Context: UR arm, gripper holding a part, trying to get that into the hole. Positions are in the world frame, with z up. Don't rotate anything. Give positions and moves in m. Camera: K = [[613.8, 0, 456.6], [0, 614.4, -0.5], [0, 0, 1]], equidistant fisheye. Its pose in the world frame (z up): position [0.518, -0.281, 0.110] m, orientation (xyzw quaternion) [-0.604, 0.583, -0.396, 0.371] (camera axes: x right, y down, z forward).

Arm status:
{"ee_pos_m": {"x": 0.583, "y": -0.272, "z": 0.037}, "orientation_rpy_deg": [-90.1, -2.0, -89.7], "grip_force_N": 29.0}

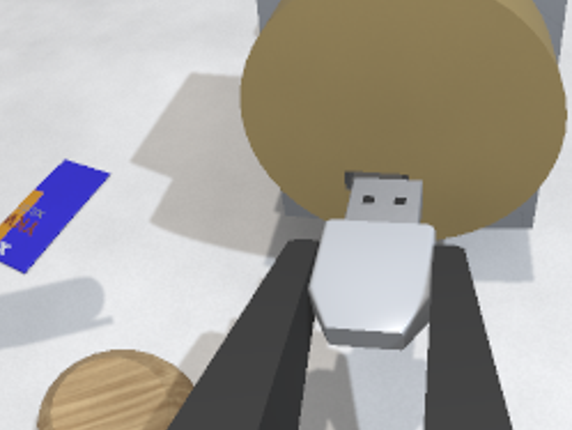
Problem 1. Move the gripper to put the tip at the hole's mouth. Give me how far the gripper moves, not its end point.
{"x": 0.009, "y": 0.003, "z": -0.007}
